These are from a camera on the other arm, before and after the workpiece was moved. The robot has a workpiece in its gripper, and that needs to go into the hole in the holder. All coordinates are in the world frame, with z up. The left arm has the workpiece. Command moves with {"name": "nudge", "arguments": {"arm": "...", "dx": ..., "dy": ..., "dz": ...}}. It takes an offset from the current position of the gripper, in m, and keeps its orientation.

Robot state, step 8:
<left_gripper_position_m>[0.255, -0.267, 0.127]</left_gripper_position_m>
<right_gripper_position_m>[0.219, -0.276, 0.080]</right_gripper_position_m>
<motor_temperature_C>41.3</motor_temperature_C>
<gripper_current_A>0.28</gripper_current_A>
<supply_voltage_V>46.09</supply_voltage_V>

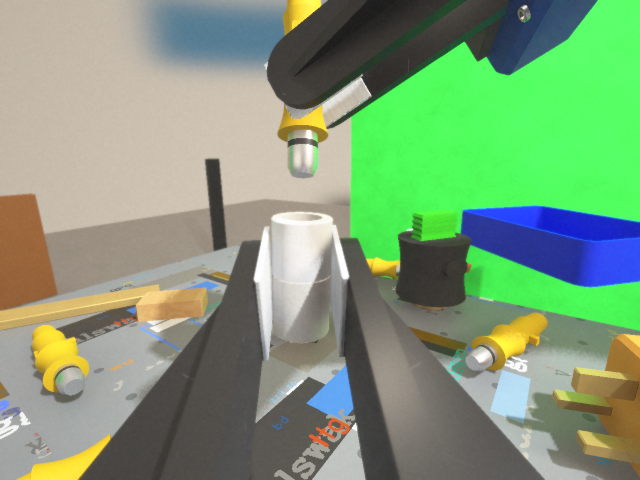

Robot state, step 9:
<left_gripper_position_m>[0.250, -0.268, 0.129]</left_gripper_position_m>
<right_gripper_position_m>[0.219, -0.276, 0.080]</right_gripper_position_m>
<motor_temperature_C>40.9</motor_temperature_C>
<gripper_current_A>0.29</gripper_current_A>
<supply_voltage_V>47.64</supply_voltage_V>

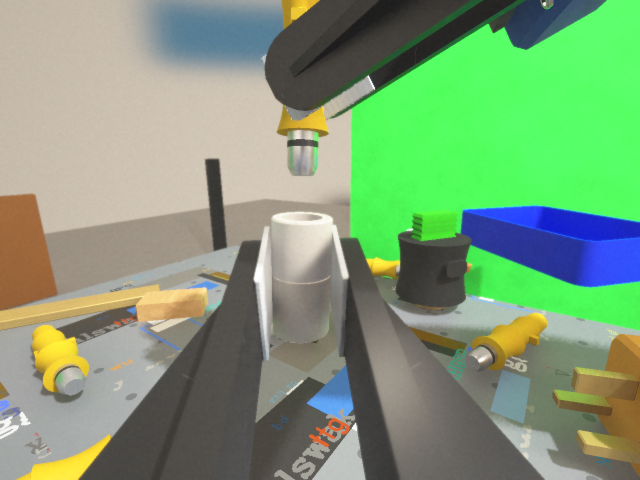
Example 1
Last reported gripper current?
0.29 A
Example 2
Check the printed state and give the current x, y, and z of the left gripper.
[0.250, -0.268, 0.129]
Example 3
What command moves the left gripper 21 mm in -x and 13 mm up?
{"name": "nudge", "arguments": {"arm": "left", "dx": -0.021, "dy": 0.000, "dz": 0.013}}
